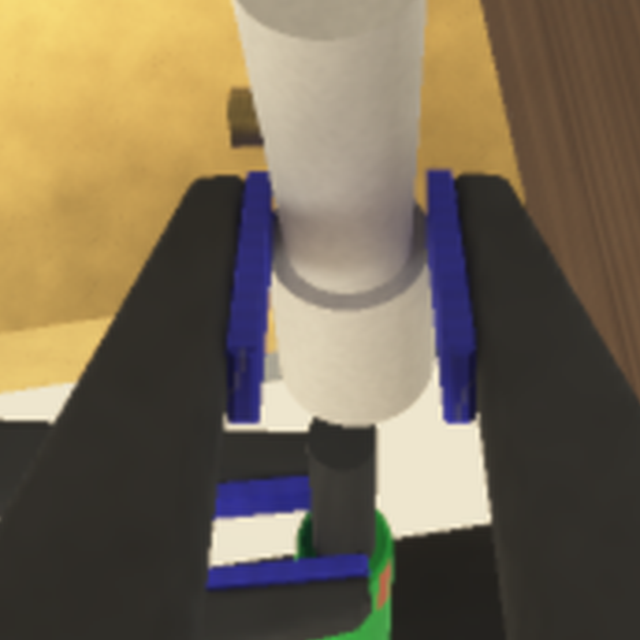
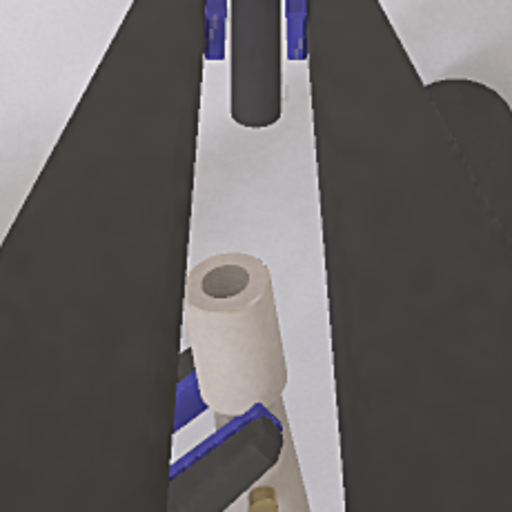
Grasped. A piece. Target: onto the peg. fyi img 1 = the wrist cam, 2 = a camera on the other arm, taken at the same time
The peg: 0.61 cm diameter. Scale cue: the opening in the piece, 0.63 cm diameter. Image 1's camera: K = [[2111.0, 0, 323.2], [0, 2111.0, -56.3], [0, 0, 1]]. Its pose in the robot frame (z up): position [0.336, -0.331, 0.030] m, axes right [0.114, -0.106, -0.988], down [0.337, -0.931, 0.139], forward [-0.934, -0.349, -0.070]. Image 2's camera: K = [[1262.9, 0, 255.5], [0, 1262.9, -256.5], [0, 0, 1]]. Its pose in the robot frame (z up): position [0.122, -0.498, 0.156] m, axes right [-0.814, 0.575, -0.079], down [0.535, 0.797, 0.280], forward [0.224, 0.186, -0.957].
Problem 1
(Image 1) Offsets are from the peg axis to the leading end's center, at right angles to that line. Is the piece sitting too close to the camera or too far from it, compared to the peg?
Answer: Too close
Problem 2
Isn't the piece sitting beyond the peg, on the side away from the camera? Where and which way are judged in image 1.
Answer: No
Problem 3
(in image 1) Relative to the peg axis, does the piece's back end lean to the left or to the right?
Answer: Left
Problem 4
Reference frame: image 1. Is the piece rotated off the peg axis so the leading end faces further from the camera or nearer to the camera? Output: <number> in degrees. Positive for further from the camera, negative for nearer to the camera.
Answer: -9
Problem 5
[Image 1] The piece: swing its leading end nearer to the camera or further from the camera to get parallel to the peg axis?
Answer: Further
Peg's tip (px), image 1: (342, 436)
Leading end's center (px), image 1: (357, 359)
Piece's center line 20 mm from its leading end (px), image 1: (345, 202)
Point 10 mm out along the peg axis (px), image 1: (341, 390)
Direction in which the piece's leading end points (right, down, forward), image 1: [0.05, 0.68, 0.73]
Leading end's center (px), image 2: (225, 281)
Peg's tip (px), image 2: (256, 113)
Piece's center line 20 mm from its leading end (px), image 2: (248, 408)
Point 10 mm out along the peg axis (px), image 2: (256, 183)
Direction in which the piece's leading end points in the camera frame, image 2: [-0.15, -0.95, -0.26]
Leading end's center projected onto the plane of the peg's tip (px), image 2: (223, 108)
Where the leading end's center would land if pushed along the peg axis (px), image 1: (357, 479)
